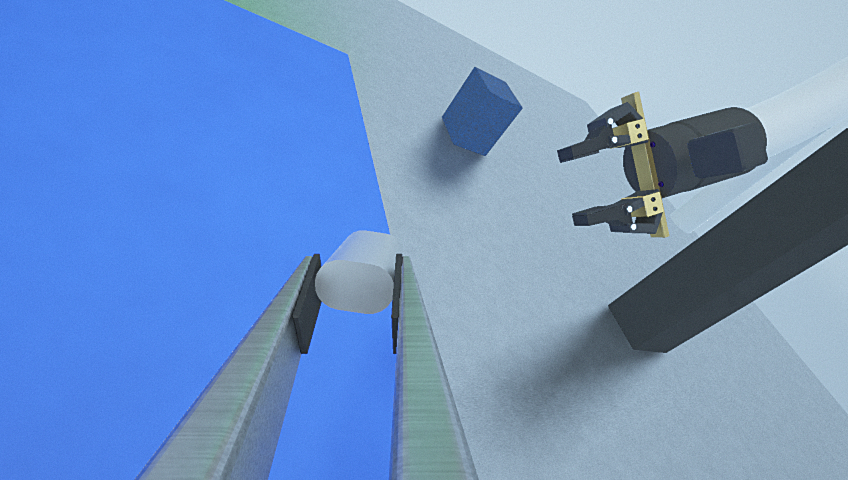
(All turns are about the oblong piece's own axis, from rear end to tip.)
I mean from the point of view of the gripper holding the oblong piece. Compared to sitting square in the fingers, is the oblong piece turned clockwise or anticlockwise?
Clockwise
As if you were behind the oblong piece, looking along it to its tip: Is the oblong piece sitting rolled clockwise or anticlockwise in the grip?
Clockwise
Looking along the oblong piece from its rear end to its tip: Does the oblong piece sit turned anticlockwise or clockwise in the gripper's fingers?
Clockwise
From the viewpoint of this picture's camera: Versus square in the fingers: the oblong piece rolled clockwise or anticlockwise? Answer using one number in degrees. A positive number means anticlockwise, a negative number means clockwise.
-9
